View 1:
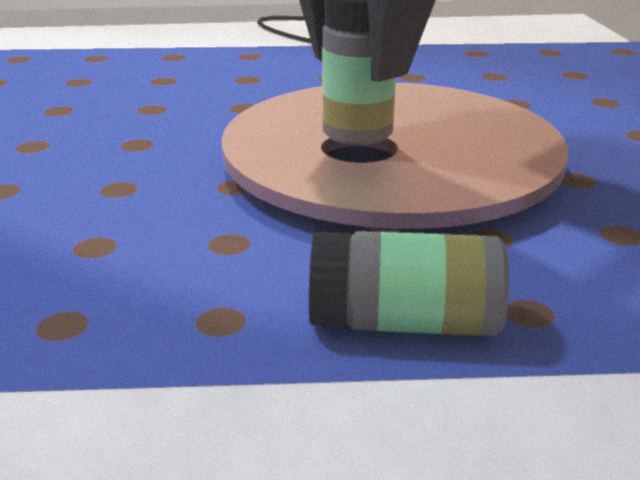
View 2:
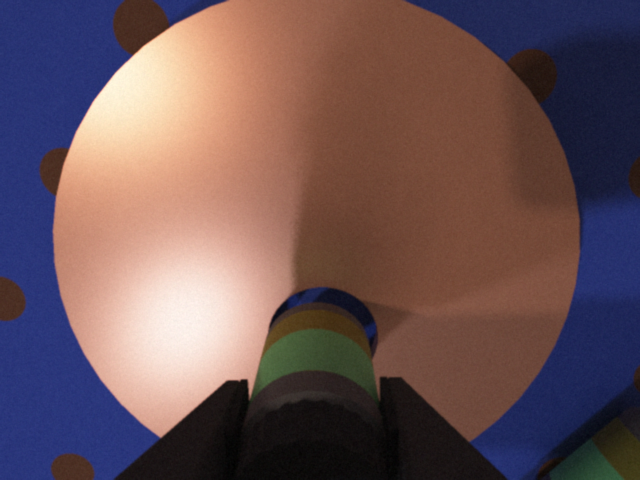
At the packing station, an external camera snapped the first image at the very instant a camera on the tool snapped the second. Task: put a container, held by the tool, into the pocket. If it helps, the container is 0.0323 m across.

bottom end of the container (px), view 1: (357, 133)
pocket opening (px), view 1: (359, 147)
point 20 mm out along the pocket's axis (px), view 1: (360, 105)
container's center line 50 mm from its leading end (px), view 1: (360, 23)
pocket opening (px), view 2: (322, 338)
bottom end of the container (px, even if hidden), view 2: (317, 347)
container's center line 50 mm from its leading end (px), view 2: (312, 463)
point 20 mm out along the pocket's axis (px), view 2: (322, 372)
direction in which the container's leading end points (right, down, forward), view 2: [0.01, -0.28, 0.96]
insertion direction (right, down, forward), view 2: [0.01, -0.28, 0.96]
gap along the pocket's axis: 6.3 mm
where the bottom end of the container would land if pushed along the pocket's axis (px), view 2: (317, 338)
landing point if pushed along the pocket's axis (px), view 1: (357, 146)
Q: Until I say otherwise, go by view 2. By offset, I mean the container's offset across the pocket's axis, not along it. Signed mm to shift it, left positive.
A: -1.7 mm
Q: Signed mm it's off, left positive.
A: 1.7 mm
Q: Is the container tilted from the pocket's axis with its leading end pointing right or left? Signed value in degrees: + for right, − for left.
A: 0
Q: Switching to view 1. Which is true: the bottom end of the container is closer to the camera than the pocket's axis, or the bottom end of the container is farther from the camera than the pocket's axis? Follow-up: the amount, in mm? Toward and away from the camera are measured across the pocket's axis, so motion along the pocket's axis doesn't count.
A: farther, 1.4 mm
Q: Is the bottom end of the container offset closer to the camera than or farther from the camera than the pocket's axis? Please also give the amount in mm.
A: farther, 1.4 mm
